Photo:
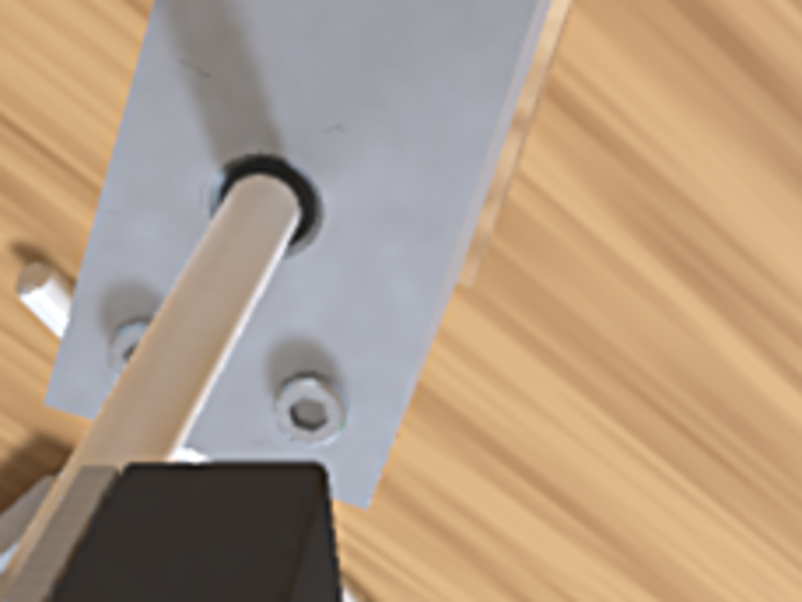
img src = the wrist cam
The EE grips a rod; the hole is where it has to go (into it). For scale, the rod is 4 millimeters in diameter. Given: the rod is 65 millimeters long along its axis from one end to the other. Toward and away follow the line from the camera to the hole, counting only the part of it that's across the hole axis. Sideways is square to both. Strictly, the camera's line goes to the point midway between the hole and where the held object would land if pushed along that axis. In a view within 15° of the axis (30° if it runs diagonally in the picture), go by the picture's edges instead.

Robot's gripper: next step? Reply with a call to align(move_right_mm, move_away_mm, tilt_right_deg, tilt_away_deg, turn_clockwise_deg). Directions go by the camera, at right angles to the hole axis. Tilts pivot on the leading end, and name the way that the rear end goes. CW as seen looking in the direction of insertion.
align(0.1, 0.1, 0, 0, 0)
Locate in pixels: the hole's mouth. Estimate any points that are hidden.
(266, 206)
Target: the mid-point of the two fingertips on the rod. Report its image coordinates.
(53, 589)
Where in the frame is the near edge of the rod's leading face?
(276, 185)
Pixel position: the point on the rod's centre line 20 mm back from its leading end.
(182, 353)
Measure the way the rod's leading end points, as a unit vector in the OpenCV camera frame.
[-0.04, -0.44, 0.90]
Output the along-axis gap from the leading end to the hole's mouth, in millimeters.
0.2
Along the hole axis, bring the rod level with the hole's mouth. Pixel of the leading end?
(265, 204)
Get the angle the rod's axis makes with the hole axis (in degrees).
1
